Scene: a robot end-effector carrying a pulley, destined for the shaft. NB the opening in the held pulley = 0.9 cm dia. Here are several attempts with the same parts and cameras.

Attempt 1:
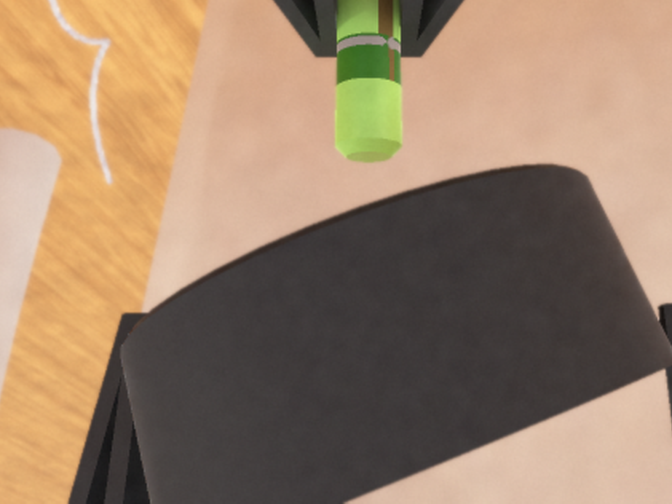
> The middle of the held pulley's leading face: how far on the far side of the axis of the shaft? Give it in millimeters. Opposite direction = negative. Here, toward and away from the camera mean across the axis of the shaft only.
5
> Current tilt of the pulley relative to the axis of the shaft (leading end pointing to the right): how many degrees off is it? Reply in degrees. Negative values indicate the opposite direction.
-20
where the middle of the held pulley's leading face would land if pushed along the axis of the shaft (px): (363, 167)
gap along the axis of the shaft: 11 mm

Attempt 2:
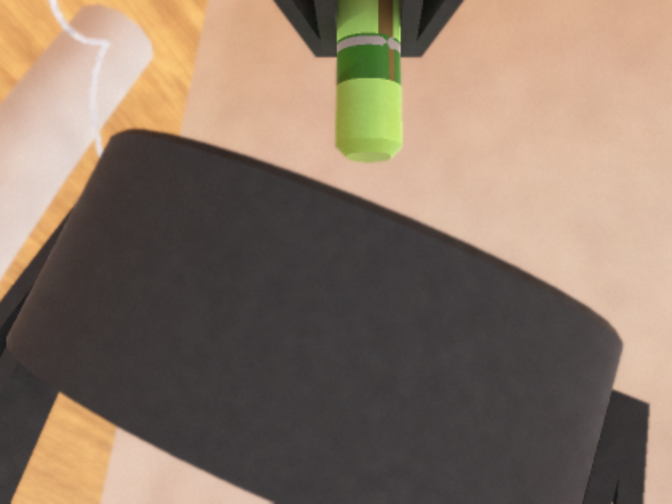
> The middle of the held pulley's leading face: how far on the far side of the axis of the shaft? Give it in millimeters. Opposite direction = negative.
-5
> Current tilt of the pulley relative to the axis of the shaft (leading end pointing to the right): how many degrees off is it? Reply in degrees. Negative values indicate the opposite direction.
21
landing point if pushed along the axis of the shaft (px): (360, 145)
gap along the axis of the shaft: 9 mm

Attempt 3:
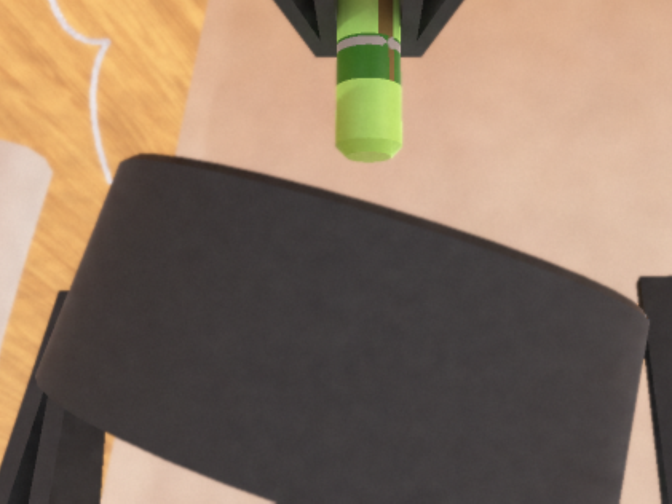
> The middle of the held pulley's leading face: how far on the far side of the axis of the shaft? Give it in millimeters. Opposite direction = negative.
-5
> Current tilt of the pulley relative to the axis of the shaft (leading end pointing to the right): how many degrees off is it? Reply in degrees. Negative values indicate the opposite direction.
16
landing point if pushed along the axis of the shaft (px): (377, 146)
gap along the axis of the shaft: 9 mm

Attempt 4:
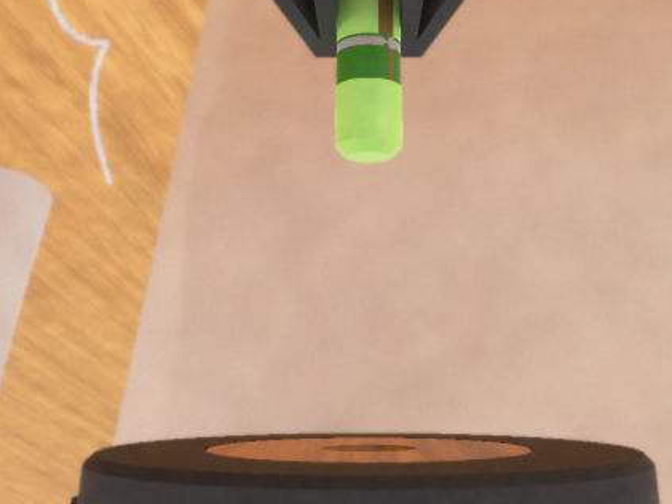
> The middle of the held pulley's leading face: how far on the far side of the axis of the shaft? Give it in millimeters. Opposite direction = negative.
0
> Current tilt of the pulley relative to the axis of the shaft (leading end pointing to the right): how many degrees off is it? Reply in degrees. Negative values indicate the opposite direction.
0
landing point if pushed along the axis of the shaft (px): (368, 157)
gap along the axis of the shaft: 28 mm

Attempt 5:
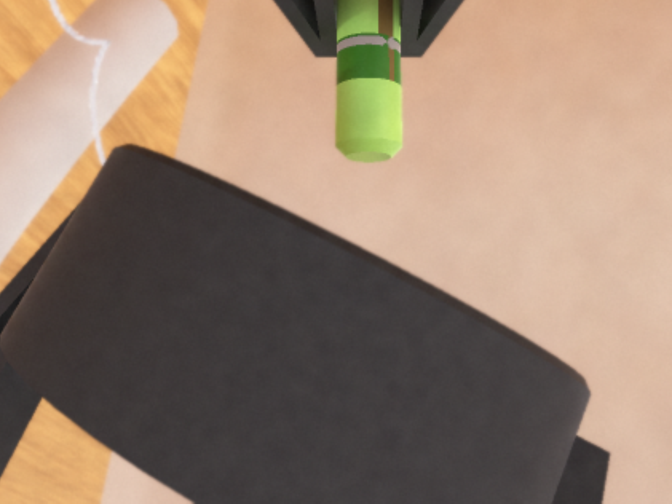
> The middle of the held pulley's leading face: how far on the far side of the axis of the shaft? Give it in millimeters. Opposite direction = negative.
-1
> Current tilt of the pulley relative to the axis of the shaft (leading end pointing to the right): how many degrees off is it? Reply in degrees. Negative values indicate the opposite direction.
26
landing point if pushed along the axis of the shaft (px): (347, 154)
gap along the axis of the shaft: 11 mm
